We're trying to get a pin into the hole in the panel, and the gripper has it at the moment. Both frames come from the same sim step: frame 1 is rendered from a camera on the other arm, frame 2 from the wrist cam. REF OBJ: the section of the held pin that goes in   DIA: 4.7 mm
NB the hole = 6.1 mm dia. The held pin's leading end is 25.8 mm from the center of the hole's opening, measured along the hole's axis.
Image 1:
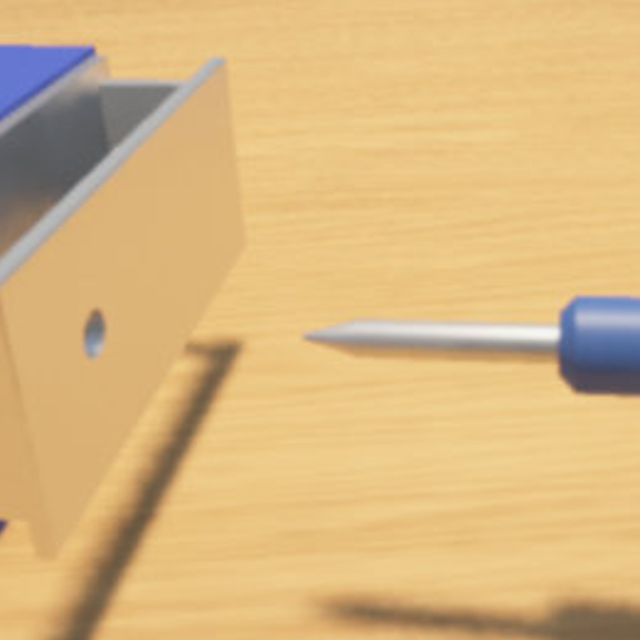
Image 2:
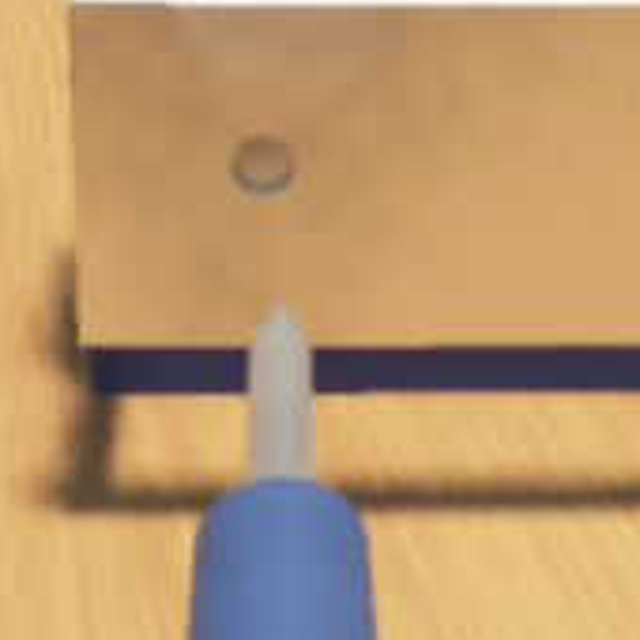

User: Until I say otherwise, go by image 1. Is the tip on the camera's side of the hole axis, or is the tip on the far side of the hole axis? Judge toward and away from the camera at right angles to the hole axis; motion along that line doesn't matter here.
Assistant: far side
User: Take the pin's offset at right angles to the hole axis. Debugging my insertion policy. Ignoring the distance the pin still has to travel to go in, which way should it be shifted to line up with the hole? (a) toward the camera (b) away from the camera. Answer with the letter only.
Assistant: a
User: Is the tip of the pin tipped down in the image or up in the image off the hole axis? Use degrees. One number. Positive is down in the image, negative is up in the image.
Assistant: 1
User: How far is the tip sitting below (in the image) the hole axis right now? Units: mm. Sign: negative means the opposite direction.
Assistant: -1.1
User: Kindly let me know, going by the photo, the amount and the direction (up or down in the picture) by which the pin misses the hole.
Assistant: Up, 1.1 mm
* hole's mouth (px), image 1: (94, 334)
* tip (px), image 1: (302, 336)
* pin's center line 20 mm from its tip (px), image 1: (468, 341)
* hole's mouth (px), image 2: (262, 165)
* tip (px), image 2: (279, 305)
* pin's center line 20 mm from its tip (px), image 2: (280, 445)
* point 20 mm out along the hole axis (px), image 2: (261, 273)
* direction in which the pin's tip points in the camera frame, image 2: [-0.04, -0.30, 0.95]
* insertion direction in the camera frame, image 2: [-0.03, -0.33, 0.94]
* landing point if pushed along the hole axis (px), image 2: (278, 162)
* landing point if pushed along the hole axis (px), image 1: (98, 325)
